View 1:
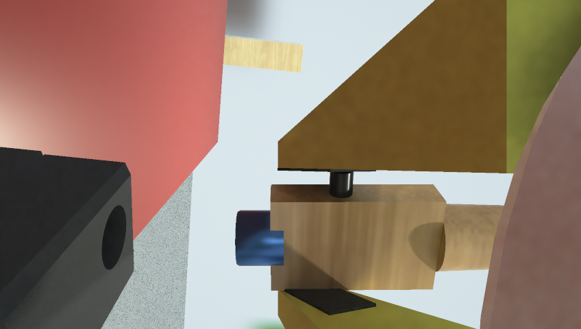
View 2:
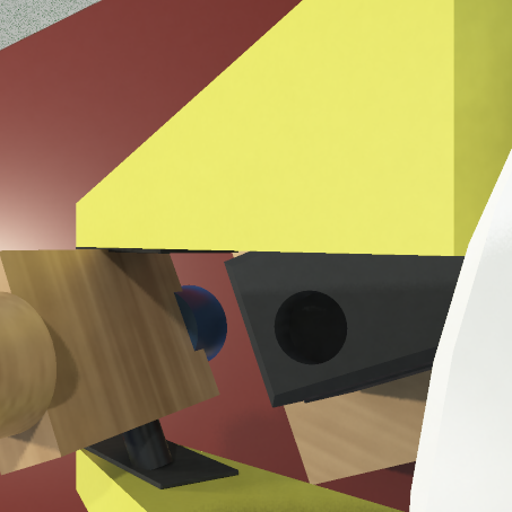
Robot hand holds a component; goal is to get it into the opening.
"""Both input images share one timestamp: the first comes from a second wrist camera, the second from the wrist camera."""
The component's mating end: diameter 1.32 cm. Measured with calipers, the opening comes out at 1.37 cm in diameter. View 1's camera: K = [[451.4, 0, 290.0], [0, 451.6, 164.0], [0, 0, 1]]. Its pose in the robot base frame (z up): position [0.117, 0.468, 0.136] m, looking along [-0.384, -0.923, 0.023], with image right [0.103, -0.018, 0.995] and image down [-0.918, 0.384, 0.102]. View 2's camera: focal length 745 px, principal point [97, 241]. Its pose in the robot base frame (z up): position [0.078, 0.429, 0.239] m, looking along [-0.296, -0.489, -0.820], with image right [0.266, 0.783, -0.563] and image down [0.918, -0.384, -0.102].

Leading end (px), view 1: [237, 237]
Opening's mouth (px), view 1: [114, 237]
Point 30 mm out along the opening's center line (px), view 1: [255, 250]
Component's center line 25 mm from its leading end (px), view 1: [341, 237]
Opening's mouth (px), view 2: [309, 327]
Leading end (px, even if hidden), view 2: [192, 324]
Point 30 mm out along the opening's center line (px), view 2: [244, 326]
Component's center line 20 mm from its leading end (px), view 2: [127, 337]
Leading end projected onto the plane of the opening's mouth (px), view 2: [251, 325]
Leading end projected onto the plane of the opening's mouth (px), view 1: [132, 227]
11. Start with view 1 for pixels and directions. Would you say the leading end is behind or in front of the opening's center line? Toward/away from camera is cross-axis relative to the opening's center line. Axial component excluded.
Behind
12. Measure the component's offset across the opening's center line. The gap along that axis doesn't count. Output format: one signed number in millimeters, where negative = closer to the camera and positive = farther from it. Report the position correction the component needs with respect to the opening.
-11.1
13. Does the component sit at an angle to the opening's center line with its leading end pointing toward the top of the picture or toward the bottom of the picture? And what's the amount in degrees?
6° down
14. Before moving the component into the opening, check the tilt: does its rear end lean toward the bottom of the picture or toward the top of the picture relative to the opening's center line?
Up
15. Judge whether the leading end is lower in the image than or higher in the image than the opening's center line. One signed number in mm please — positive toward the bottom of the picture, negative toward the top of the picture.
-2.5
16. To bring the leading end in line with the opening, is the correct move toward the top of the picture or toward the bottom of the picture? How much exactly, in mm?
2.5 mm down
